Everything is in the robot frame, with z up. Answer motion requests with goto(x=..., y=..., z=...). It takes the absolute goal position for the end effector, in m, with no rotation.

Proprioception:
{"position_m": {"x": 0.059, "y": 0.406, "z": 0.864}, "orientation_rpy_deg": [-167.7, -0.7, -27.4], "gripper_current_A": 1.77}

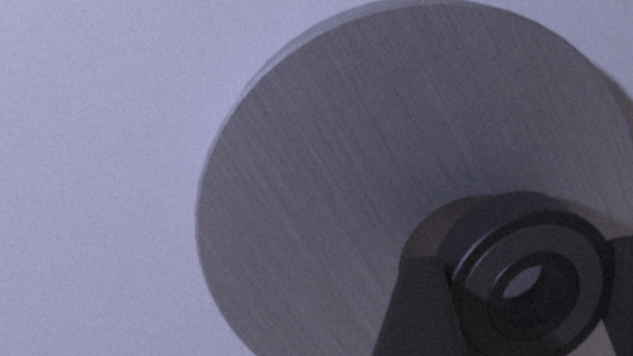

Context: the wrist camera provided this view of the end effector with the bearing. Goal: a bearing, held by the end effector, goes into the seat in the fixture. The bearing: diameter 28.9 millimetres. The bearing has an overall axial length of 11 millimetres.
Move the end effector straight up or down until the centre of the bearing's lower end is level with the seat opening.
goto(x=0.059, y=0.406, z=0.854)
